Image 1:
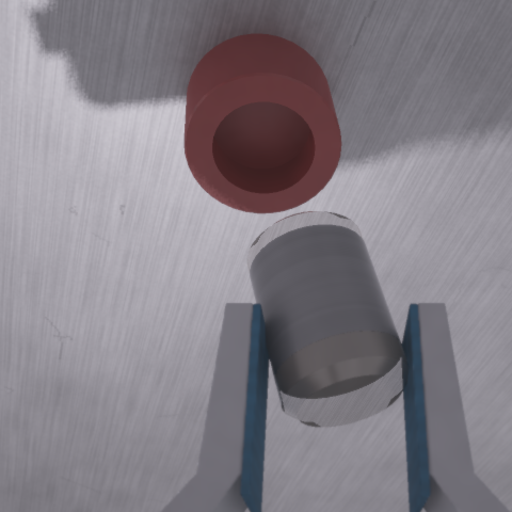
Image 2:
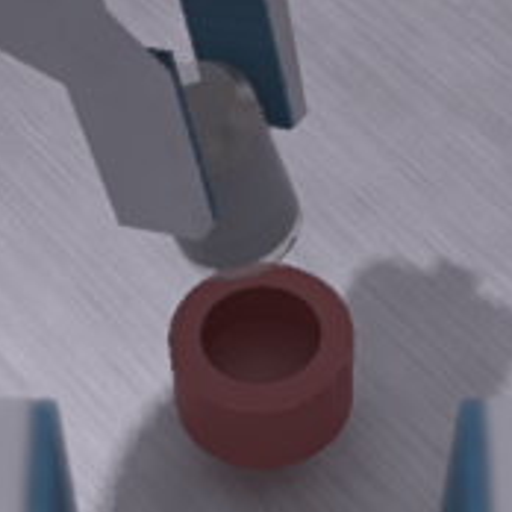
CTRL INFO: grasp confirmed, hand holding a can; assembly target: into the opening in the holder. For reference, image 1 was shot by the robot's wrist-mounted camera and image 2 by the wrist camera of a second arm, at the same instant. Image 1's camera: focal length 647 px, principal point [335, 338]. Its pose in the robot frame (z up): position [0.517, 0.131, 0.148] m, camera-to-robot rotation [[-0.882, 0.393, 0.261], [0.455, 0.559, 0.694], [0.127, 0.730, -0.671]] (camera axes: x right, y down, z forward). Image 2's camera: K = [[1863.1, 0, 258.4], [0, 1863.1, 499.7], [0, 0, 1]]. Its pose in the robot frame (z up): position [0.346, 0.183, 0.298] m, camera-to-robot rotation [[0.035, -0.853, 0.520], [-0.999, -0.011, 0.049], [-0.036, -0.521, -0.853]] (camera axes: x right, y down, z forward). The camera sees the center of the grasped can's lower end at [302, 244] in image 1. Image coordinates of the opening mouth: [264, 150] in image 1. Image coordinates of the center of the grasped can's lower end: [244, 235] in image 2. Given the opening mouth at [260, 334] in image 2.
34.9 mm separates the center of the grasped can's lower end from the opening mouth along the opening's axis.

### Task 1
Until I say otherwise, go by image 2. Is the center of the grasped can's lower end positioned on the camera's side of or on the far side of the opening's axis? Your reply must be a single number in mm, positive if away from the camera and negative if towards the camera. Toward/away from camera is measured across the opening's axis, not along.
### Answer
-5.1
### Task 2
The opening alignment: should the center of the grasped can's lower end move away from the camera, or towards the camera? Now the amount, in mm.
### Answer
5.1 mm away
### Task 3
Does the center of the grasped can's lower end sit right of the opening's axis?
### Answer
no
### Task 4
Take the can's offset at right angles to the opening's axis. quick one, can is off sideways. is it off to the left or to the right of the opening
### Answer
to the left
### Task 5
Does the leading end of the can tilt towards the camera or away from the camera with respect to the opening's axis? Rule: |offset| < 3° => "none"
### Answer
none
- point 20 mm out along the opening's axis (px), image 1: [269, 203]
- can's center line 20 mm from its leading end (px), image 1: [330, 335]
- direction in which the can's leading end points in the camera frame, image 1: [-0.25, -0.84, 0.48]
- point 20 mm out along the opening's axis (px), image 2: [256, 266]
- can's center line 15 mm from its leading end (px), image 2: [217, 178]
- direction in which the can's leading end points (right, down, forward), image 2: [0.28, 0.49, 0.82]
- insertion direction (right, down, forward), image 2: [0.04, 0.52, 0.85]
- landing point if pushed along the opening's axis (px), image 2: [252, 357]
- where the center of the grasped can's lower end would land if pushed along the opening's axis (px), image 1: [288, 143]
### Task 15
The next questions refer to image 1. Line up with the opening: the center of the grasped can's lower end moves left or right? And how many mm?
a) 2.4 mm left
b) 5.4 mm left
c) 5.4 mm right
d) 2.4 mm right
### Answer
b
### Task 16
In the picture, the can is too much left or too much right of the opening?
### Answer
Too much right
